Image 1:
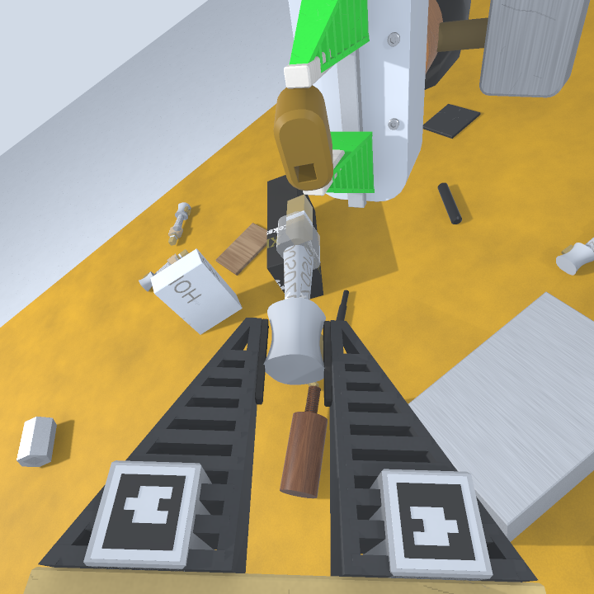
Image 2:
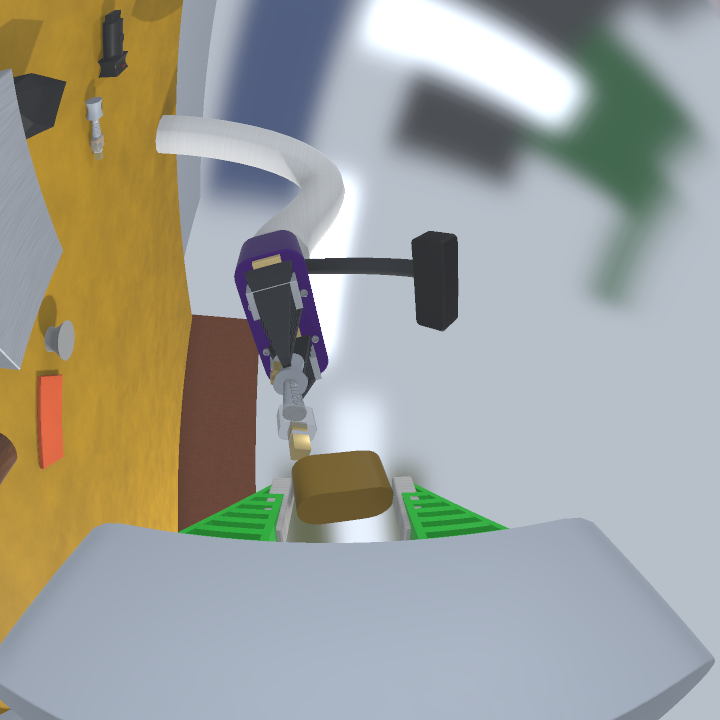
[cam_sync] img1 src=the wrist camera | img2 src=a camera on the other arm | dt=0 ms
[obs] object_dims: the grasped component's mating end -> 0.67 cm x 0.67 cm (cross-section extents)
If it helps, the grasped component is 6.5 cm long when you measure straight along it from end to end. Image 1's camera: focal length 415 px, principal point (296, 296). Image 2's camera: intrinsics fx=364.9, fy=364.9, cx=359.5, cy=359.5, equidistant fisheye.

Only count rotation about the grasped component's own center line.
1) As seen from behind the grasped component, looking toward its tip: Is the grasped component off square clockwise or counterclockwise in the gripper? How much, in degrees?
Counterclockwise, 29°
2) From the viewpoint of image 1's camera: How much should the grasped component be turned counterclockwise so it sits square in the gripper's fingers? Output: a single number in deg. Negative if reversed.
-29
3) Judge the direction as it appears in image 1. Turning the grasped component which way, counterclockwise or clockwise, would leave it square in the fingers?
Clockwise
